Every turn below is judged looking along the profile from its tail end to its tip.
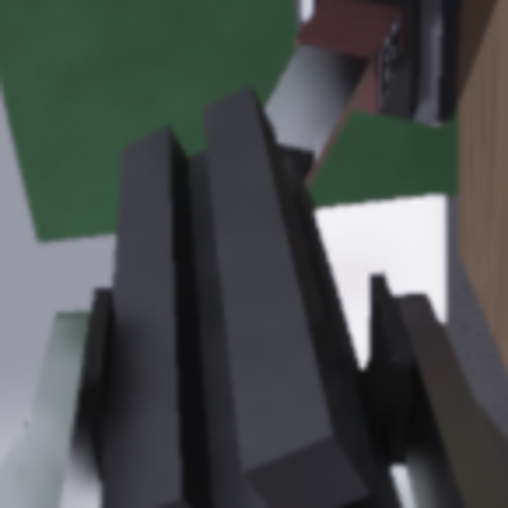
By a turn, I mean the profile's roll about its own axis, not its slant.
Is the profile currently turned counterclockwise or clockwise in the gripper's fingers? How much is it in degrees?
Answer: Counterclockwise, 24.7°

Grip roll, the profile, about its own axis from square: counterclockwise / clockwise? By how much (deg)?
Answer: Counterclockwise, 24.7°
